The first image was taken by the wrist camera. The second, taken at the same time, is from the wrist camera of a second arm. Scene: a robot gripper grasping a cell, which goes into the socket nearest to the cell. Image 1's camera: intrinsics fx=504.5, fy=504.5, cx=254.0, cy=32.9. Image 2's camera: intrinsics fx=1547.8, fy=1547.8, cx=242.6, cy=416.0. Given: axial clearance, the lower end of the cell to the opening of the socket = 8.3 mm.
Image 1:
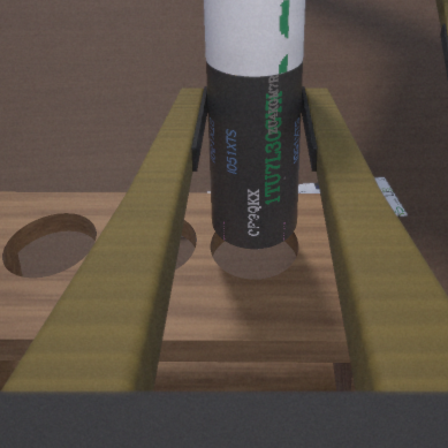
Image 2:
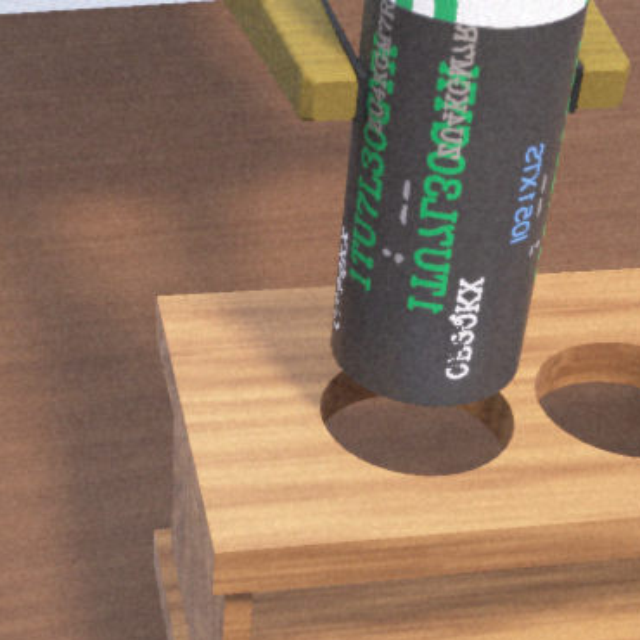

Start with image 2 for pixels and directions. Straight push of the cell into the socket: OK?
Not yet. Shift the cell 0.5 mm closer to the camera. Then slide it straight in.
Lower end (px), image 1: (254, 218)
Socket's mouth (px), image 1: (254, 244)
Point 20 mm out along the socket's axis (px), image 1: (254, 177)
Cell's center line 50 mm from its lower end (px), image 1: (254, 26)
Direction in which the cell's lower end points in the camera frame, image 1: [0.00, 0.94, 0.34]
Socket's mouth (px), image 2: (417, 412)
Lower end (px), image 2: (424, 351)
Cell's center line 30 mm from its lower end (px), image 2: (459, 106)
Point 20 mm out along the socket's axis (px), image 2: (438, 265)
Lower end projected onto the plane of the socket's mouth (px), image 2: (415, 410)
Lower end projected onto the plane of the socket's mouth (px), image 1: (254, 245)

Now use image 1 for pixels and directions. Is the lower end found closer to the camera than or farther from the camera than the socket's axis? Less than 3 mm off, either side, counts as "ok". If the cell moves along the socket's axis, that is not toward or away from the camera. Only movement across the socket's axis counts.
ok
